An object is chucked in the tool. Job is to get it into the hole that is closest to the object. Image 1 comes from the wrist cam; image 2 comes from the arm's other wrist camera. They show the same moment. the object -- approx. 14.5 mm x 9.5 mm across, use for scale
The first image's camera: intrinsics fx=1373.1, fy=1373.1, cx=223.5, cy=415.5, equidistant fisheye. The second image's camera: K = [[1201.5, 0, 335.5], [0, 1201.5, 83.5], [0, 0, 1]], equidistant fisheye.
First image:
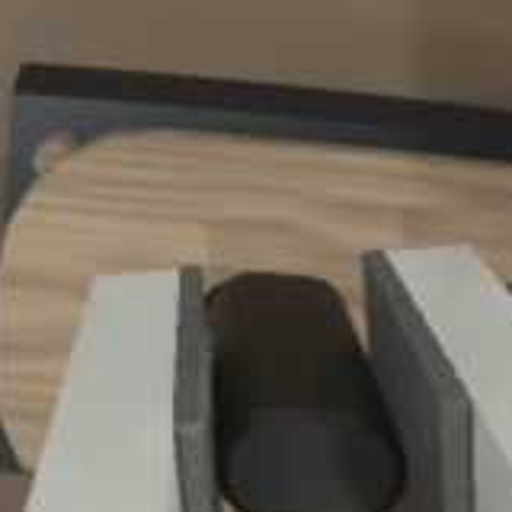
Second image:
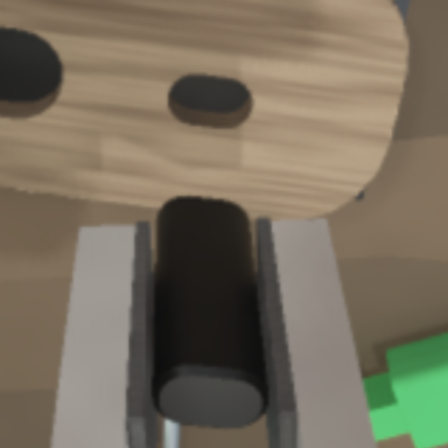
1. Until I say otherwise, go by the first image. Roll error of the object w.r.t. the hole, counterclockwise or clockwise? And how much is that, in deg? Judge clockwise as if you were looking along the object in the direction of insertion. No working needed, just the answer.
Counterclockwise, 0.2°
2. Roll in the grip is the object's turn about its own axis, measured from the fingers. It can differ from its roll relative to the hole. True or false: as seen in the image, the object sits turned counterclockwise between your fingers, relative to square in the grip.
False
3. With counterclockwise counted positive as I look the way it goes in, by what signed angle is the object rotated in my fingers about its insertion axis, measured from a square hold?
-10.2°
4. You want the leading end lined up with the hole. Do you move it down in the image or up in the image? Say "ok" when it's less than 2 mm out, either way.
Down
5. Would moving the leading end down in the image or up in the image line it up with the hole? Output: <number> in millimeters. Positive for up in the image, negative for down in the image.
-8.0
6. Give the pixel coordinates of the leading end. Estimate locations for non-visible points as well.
(278, 315)
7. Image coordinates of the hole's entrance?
(255, 320)
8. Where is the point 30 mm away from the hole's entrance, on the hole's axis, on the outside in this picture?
(267, 396)
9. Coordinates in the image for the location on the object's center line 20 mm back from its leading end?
(290, 373)
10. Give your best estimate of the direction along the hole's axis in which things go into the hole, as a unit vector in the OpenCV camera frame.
[-0.02, -0.33, 0.94]
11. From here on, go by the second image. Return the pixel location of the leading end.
(203, 221)
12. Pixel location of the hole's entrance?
(210, 101)
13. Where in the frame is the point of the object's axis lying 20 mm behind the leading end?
(205, 292)
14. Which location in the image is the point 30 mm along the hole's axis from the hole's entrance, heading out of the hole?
(214, 184)
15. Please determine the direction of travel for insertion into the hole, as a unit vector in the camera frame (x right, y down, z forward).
[-0.12, -0.40, 0.91]
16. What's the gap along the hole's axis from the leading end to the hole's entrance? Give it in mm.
27.2 mm
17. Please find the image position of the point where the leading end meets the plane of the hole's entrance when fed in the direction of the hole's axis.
(200, 143)
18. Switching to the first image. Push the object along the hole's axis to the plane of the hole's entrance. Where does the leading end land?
(265, 258)
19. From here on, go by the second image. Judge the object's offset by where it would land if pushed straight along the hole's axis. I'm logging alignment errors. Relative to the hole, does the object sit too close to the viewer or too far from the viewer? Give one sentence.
It sits too far from the viewer.
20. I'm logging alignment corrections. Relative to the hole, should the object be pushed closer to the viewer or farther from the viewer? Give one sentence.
It should be pushed closer to the viewer.
